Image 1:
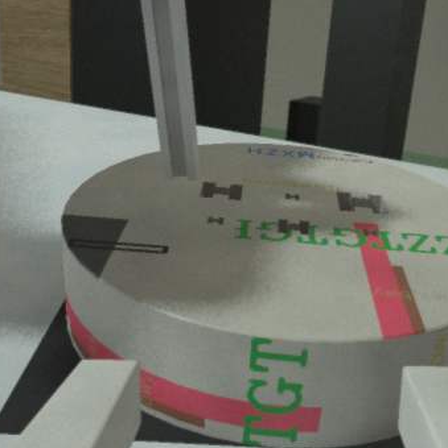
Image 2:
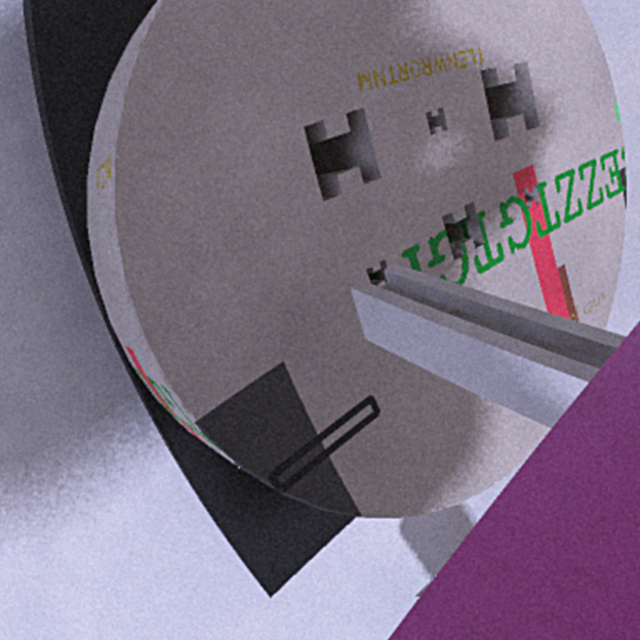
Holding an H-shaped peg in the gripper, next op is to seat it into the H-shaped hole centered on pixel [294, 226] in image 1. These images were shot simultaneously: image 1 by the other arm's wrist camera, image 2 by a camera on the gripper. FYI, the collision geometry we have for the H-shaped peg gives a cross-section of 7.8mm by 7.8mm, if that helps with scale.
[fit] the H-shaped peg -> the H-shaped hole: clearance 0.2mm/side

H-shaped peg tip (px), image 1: (182, 172)
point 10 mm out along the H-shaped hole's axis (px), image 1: (298, 191)
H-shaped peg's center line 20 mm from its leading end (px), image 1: (174, 97)
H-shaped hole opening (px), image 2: (463, 230)
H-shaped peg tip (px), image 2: (380, 301)
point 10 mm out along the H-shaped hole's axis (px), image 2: (502, 228)
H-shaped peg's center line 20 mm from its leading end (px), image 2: (470, 338)
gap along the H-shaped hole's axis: 12 mm
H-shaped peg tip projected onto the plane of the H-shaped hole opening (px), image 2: (337, 298)
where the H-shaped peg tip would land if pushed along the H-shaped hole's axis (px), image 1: (181, 217)
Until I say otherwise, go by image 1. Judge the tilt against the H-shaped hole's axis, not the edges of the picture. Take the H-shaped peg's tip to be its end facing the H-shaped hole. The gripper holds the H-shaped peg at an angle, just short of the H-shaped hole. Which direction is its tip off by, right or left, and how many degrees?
Right, 6 degrees
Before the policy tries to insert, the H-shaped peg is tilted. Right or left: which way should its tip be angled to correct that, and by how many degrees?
Left, 6 degrees
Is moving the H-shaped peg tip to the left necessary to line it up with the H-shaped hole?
no
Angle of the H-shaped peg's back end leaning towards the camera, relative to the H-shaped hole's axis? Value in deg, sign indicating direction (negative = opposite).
8
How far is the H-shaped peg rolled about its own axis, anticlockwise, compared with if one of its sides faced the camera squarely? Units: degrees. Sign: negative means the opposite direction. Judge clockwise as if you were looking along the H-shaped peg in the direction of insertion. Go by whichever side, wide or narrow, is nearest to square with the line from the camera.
-10
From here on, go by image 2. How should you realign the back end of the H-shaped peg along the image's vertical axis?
Tilt it up
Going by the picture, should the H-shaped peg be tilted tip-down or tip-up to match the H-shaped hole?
tip-down
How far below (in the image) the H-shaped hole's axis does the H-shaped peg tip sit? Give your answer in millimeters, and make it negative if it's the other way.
11
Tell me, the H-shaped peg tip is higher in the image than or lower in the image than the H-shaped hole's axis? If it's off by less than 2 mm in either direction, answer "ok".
lower
